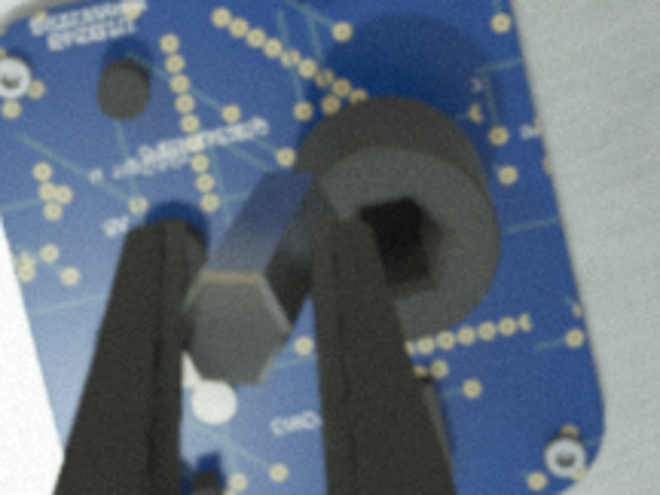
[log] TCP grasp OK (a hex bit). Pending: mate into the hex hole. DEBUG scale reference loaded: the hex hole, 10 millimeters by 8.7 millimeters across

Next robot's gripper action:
Tilt the hex bit's tail end 9° right and 12° to the far side, pivoting on its tip. Twist it 13° counterclockwise, as seen from its tail end. Move the hex bit 9.7 mm right and 8.8 mm to the far side. Then guide it straight in.
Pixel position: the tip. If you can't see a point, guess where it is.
[291, 215]
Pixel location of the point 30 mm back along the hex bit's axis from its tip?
[235, 319]
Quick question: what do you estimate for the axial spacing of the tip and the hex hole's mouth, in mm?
8.7 mm
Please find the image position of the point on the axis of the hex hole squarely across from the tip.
[405, 291]
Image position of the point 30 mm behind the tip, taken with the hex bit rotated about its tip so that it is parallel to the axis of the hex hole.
[303, 395]
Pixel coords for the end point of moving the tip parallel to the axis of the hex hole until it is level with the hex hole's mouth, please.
[288, 174]
